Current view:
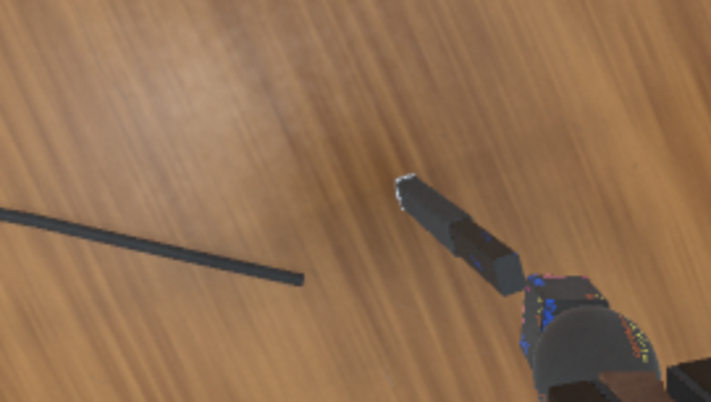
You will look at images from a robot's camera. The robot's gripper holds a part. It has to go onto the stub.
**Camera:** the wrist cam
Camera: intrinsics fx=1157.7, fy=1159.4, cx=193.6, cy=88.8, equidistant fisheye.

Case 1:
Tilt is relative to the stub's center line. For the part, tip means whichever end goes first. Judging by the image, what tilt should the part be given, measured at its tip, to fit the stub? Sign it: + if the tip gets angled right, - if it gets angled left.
-6°
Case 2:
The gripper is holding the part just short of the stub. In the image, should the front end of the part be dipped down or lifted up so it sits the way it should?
down
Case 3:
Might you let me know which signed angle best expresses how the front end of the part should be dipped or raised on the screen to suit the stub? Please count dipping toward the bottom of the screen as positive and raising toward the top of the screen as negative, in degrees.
+2°
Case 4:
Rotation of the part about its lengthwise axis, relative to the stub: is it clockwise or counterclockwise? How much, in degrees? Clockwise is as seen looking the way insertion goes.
Clockwise, 19°
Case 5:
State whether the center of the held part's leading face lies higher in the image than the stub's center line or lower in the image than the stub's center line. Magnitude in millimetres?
Lower, 2 mm
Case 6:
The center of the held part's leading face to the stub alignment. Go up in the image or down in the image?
Up
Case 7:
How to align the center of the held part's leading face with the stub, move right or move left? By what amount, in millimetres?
Left, 1 mm
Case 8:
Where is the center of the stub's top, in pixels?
(510, 274)
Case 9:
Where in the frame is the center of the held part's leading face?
(553, 313)
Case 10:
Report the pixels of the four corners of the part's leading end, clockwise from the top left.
(525, 274), (588, 275), (580, 350), (518, 349)
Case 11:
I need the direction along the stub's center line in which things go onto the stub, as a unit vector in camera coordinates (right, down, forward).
[0.01, -0.06, 1.00]
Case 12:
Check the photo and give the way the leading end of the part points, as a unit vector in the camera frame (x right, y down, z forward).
[0.10, -0.09, 0.99]
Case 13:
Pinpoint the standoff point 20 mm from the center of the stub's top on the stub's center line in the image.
(536, 296)
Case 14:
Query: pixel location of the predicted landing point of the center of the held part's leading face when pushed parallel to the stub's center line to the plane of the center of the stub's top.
(515, 281)
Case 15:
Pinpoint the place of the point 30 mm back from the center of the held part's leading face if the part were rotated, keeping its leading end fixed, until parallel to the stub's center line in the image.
(606, 356)
